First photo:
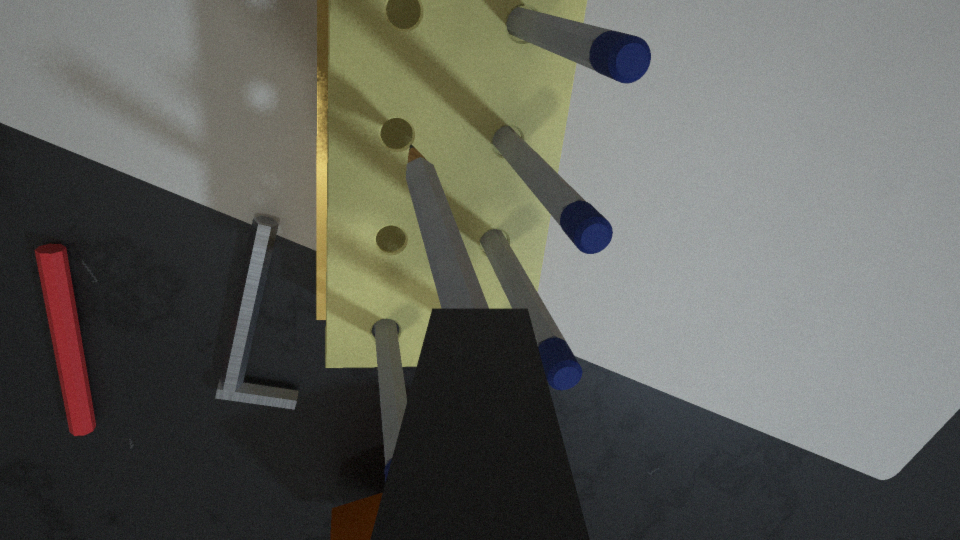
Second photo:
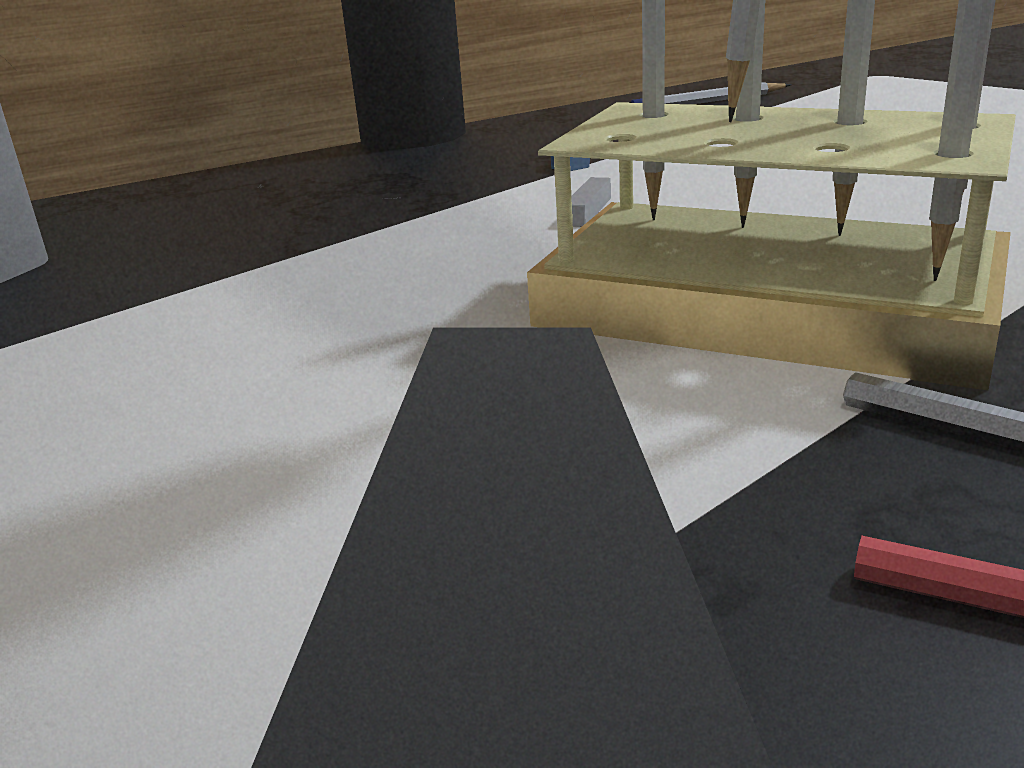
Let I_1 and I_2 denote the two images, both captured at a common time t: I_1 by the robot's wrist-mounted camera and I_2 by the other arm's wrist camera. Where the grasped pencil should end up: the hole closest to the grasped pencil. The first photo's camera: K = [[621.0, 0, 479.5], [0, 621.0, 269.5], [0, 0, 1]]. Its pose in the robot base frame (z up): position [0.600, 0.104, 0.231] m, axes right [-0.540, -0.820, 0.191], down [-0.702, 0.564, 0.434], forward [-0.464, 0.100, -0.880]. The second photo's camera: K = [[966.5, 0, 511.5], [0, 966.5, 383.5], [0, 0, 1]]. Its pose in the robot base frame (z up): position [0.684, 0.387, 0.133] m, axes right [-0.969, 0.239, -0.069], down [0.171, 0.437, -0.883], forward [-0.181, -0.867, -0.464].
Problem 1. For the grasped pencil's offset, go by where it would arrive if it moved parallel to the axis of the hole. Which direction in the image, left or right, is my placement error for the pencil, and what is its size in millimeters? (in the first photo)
Right, 3 mm
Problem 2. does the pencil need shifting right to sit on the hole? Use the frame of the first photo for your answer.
no
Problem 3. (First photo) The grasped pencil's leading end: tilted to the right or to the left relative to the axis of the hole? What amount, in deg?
Left, 1°
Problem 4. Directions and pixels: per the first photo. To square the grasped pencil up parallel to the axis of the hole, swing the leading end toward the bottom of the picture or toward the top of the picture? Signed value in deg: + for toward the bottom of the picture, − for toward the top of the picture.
5
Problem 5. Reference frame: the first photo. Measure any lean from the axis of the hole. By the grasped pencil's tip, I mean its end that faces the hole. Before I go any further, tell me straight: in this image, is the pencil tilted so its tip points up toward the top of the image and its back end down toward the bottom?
Yes
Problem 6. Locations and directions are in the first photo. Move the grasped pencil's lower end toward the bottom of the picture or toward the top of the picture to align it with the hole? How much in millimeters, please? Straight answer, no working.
Up, 2 mm
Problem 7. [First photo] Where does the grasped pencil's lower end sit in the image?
(411, 145)
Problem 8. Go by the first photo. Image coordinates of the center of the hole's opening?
(396, 134)
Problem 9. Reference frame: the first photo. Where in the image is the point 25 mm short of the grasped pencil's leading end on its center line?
(423, 182)
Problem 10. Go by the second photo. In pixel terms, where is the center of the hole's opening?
(721, 142)
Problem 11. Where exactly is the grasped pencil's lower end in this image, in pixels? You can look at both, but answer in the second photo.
(730, 122)
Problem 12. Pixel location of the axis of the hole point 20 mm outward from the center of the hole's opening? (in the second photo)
(723, 73)
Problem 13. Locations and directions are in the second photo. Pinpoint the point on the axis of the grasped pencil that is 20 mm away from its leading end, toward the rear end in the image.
(739, 52)
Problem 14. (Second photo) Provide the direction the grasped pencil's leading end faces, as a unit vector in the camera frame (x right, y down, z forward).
[-0.03, 0.88, 0.48]
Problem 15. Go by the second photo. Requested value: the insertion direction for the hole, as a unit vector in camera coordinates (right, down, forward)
[0.07, 0.88, 0.46]
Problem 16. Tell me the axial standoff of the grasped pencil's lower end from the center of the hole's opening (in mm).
5 mm
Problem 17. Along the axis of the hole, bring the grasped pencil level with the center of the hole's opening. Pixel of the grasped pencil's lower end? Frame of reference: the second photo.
(729, 139)
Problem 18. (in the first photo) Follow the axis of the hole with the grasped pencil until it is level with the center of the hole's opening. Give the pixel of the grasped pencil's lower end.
(409, 140)
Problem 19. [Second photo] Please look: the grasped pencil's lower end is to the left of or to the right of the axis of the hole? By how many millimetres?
Right, 2 mm
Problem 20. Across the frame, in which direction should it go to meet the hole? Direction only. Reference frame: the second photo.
left
